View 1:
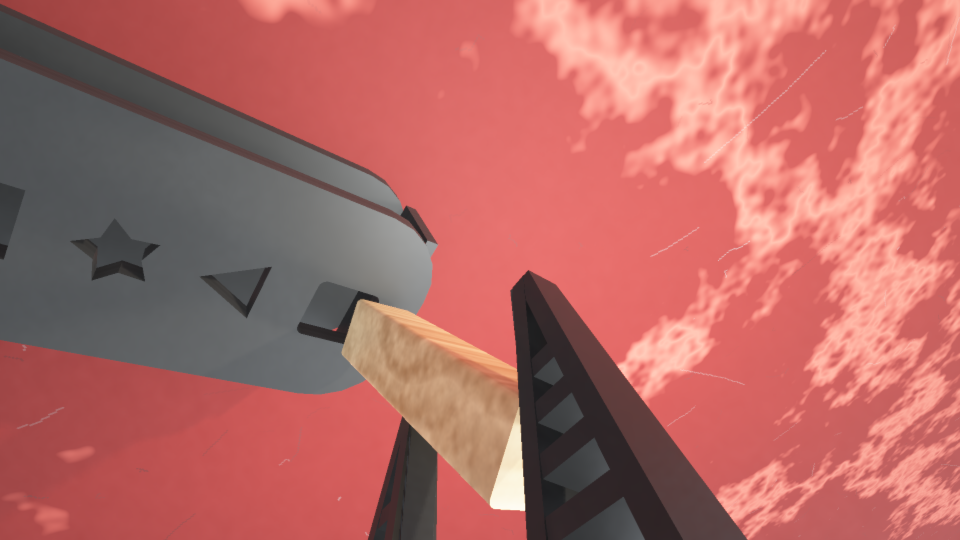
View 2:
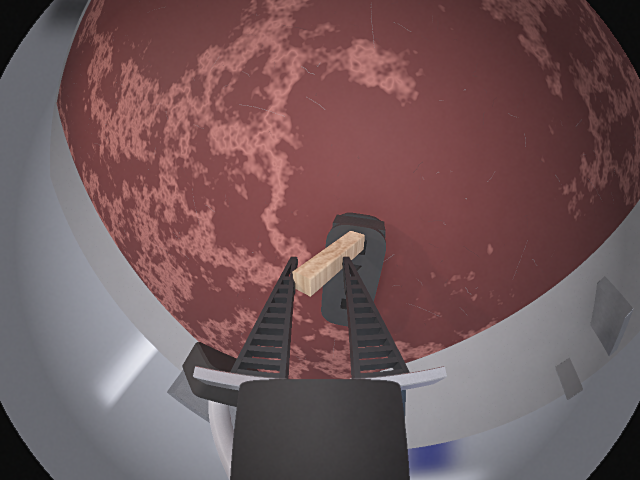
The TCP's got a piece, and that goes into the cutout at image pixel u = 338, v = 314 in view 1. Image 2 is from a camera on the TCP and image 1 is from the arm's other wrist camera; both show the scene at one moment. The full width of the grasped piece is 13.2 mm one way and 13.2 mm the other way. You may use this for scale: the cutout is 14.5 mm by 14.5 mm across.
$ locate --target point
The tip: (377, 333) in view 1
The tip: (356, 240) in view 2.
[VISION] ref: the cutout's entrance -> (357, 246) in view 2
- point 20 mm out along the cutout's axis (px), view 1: (353, 373)
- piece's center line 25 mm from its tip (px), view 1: (420, 365)
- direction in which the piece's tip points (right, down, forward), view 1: [-0.49, -0.13, 0.86]
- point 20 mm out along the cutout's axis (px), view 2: (354, 259)
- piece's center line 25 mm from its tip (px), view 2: (339, 254)
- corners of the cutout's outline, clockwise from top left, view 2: (349, 237), (367, 239), (364, 255), (347, 252)
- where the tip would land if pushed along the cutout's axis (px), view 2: (357, 237)
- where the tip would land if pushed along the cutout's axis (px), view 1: (372, 319)

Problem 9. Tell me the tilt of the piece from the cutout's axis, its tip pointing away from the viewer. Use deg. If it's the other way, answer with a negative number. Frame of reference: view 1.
20

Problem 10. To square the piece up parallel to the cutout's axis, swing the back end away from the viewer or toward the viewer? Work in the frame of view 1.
away

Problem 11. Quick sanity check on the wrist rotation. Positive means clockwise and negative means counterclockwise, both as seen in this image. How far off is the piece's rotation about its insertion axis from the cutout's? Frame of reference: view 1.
-3°

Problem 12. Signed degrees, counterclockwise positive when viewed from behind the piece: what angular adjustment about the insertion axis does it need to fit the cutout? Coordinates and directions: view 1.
-3

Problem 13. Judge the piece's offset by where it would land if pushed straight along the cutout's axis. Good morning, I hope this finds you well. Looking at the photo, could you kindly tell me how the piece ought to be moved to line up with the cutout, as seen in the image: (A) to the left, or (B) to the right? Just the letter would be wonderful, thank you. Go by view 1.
A

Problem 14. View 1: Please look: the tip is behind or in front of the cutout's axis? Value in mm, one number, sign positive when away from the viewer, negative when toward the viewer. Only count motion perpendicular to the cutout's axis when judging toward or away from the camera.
4.2

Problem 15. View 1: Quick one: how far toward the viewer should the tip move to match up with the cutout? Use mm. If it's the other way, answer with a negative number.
4.2

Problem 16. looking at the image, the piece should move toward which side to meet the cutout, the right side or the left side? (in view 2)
the right side
